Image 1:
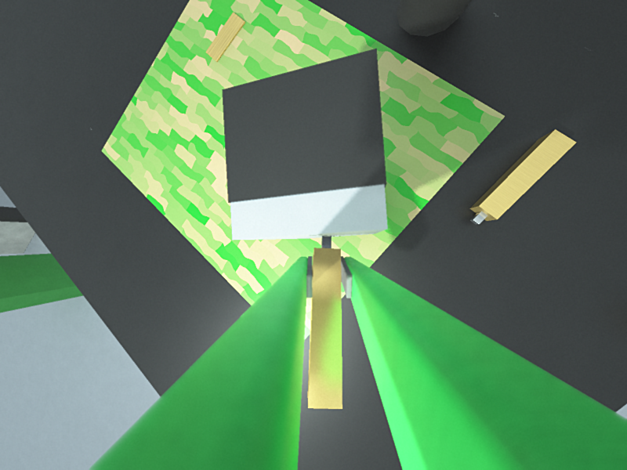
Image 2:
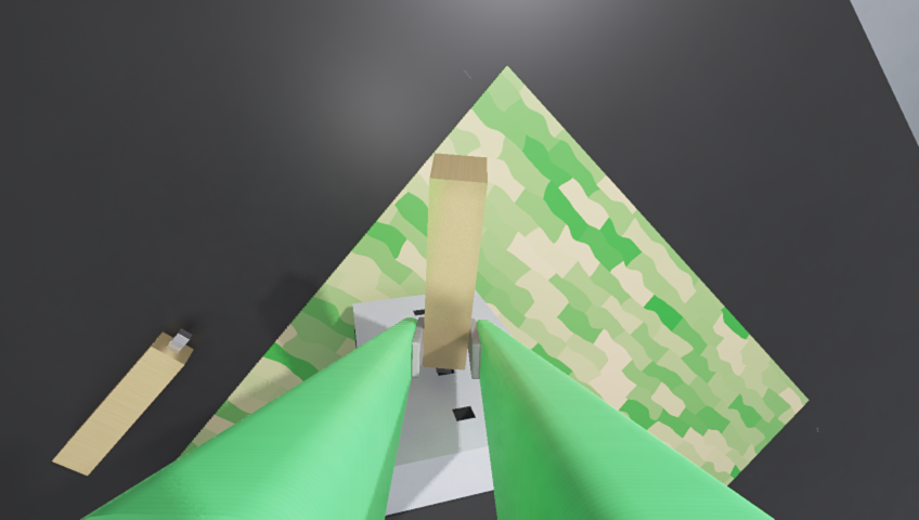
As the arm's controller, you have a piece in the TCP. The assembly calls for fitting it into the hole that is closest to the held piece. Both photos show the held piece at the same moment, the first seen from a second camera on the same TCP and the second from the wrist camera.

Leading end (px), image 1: (326, 237)
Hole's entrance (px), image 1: (325, 235)
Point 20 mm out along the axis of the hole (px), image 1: (328, 272)
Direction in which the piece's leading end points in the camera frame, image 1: [0.04, -0.94, 0.33]
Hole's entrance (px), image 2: (445, 370)
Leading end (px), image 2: (444, 367)
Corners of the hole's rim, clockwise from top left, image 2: (435, 367), (451, 364), (455, 373), (438, 375)
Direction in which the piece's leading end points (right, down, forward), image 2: [-0.07, 0.80, 0.59]
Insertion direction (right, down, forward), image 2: [0.03, 0.95, 0.32]
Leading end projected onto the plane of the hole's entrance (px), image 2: (444, 370)
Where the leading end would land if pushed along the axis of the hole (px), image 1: (326, 235)
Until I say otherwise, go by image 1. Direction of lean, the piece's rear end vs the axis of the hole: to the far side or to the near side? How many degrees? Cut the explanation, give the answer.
18° to the near side
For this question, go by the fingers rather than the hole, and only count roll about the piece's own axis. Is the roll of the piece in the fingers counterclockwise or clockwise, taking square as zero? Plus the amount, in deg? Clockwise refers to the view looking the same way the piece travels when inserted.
Hard to tell from this view: probably between 7° clockwise and 24° counterclockwise. A closer look or another angle would help.
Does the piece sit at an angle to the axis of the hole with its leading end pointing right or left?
Right
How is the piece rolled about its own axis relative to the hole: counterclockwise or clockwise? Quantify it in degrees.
Can't tell exactly from this view: somewhere between 29° clockwise and 3° counterclockwise. I'd look again from closer, or from another side.
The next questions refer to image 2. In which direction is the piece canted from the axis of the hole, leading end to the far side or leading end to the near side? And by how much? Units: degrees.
18° to the far side
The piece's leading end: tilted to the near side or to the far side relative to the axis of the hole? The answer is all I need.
Far side
